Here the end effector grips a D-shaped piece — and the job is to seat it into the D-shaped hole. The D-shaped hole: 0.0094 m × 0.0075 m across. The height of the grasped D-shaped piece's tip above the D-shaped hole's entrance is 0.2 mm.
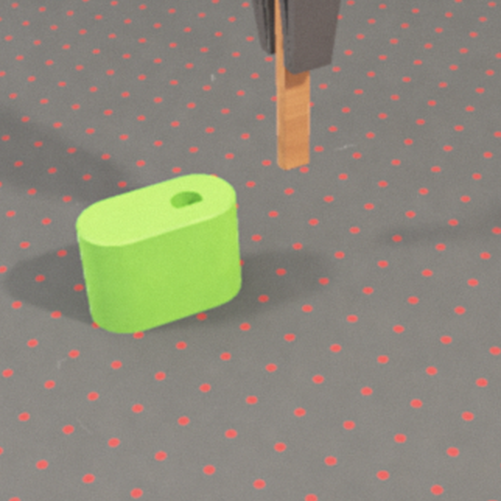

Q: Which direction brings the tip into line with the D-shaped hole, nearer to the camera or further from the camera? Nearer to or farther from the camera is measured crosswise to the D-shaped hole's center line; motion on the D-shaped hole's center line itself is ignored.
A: Nearer
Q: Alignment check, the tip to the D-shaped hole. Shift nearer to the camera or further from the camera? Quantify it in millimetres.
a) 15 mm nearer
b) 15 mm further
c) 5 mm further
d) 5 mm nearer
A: a
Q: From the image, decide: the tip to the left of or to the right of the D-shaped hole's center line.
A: Right
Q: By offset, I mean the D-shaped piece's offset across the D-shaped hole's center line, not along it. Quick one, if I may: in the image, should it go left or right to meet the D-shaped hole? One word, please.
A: left
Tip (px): (293, 163)
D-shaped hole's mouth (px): (186, 200)
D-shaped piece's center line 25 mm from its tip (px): (293, 88)
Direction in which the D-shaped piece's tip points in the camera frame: [0.06, 0.73, 0.68]
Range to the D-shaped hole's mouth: 34.9 cm
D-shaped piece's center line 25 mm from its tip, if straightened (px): (291, 87)
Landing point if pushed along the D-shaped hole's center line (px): (293, 164)
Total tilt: 2°
